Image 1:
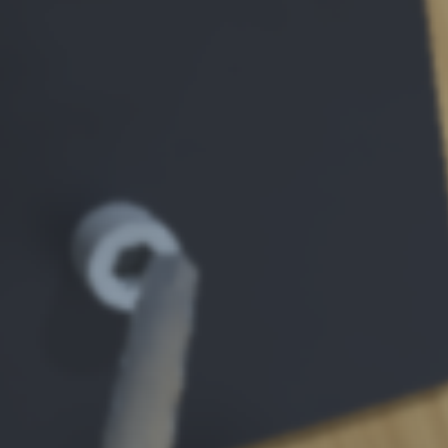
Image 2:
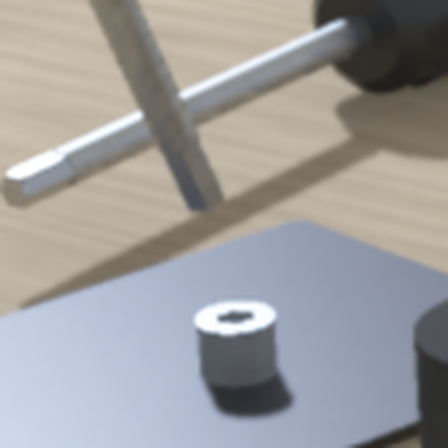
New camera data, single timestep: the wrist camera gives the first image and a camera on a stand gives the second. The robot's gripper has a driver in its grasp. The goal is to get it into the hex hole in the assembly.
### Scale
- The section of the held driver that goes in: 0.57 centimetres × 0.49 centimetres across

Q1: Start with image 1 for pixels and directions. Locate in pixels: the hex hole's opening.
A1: (136, 266)
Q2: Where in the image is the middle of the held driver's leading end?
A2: (170, 273)
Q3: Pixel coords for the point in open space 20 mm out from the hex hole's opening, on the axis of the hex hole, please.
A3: (192, 323)
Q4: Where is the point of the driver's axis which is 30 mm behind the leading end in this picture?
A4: (147, 394)
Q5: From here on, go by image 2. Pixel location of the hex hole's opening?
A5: (235, 317)
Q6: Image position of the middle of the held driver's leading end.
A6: (206, 201)
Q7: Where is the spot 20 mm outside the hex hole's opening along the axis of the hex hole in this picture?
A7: (224, 175)
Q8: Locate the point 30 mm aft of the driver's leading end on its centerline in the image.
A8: (120, 17)
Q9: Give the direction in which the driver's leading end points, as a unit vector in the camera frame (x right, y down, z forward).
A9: [0.25, 0.78, 0.58]
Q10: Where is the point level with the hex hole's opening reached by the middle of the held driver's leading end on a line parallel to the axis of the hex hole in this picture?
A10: (214, 309)
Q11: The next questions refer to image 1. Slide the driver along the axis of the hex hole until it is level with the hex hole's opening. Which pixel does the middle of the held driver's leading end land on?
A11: (128, 232)
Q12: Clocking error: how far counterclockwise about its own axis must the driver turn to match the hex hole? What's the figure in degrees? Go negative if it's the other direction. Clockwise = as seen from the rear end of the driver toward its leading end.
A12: 1
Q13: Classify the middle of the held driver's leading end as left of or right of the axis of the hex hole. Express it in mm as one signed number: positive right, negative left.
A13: -0.5
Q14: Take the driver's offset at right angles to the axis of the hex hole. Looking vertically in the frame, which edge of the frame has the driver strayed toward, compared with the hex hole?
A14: The top edge
